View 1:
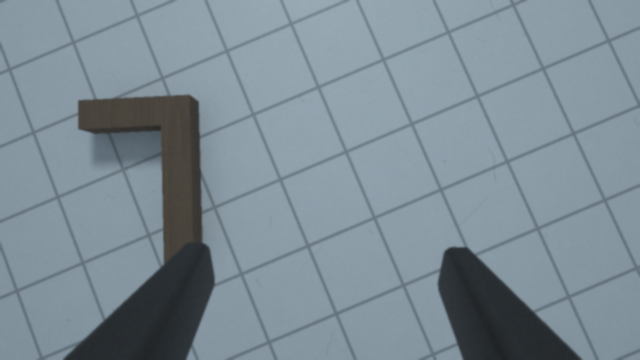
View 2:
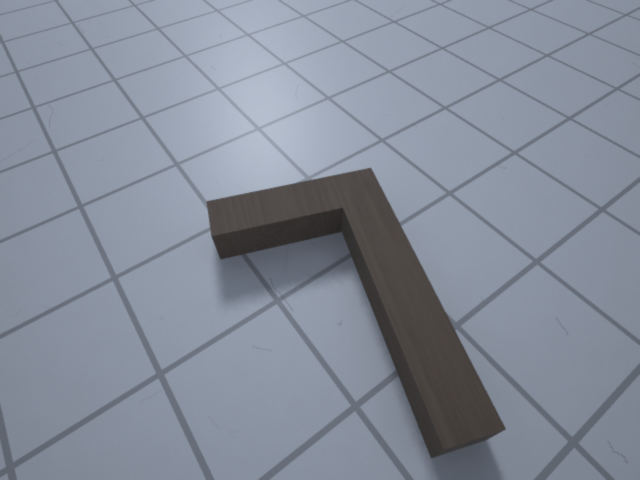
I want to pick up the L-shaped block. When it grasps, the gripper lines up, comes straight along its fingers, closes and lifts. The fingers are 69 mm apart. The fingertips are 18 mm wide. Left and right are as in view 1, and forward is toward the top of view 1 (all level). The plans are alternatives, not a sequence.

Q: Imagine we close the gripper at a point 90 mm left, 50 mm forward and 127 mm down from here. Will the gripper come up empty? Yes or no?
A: No

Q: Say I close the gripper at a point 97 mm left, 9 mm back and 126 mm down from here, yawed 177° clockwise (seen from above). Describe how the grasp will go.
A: It's held firmly, and lifts cleanly.

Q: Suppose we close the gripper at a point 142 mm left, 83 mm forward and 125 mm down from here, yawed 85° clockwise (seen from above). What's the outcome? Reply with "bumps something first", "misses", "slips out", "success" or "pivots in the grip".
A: success

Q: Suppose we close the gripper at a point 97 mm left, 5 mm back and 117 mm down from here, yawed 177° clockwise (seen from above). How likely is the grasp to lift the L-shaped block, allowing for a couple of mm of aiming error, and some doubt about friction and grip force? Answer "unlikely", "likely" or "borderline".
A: borderline

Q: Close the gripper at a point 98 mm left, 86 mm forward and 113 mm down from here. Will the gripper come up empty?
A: Yes
